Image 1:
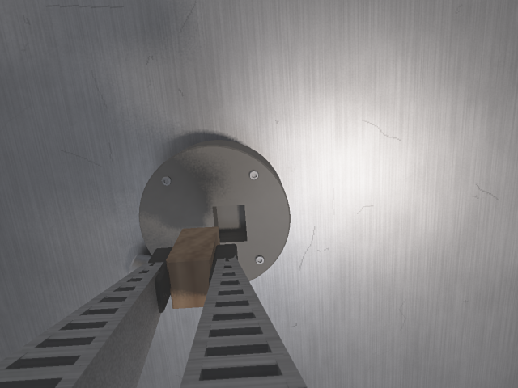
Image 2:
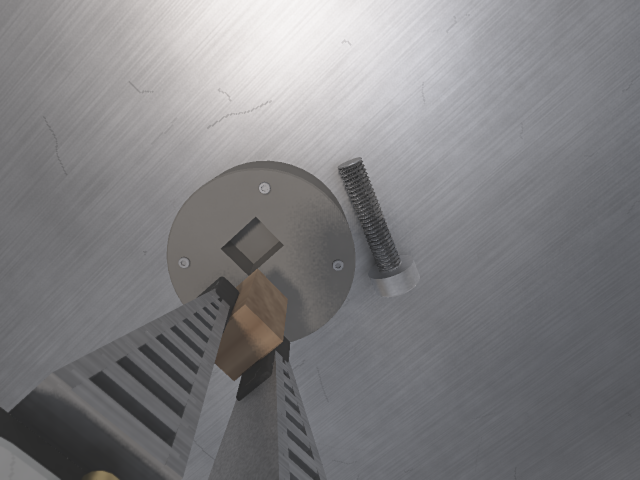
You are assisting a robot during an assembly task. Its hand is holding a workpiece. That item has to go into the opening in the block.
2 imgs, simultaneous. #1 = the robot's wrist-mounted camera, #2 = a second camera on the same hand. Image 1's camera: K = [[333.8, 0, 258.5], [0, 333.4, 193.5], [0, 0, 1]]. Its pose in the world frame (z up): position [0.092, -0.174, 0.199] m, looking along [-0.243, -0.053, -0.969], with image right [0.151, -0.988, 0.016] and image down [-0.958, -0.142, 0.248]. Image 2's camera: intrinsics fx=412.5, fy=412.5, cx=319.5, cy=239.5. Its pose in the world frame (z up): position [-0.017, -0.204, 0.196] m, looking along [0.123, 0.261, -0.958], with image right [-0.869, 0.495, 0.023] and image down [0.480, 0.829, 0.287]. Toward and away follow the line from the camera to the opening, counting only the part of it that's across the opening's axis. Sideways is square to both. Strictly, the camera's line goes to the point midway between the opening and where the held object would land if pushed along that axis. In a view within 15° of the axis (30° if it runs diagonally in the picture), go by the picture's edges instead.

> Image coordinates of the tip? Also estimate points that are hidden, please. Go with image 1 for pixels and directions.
[202, 247]
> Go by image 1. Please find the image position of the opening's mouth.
[230, 224]
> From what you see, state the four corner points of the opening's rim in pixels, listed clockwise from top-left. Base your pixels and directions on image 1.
[212, 206], [244, 204], [247, 241], [216, 243]
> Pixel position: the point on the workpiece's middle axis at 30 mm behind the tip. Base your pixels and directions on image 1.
[191, 284]
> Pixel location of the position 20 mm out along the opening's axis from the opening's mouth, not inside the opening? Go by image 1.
[227, 238]
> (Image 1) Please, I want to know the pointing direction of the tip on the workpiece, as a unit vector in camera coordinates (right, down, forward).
[-0.03, -0.27, 0.96]
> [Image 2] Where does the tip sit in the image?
[253, 300]
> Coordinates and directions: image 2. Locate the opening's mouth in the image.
[252, 247]
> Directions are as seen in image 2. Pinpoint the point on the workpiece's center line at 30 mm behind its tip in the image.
[239, 344]
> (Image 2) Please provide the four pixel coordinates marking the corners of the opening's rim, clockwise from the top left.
[220, 248], [255, 216], [283, 245], [248, 276]
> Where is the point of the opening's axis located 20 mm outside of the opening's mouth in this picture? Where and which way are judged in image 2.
[245, 263]
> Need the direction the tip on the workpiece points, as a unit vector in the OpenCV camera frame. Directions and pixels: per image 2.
[-0.03, -0.27, 0.96]
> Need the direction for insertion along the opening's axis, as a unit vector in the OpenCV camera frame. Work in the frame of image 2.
[-0.02, -0.29, 0.96]
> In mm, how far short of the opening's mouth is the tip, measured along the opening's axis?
34.7 mm
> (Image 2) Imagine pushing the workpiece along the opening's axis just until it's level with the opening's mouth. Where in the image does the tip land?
[263, 265]
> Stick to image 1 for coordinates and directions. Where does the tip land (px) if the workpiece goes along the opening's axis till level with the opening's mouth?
[212, 221]
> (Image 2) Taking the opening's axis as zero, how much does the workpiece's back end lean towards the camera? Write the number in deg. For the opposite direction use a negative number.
+1
